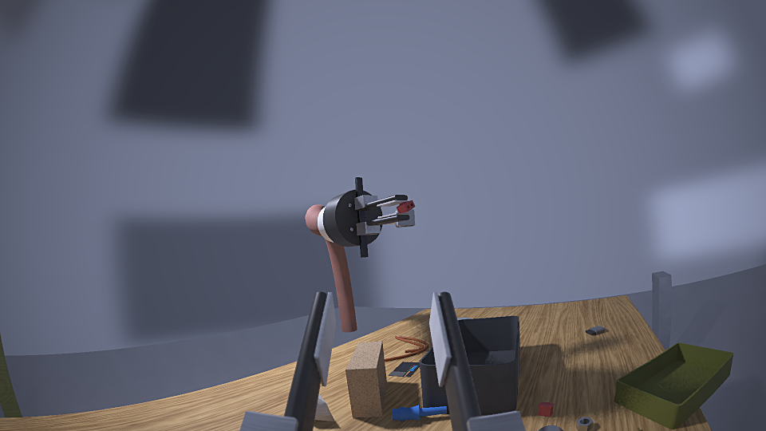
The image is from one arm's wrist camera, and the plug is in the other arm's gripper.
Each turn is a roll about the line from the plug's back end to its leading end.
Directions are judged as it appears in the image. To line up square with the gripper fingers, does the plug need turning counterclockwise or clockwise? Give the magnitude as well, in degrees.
clockwise, 26 degrees
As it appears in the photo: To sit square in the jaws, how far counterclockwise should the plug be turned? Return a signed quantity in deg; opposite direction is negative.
-26
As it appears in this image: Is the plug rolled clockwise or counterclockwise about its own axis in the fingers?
counterclockwise
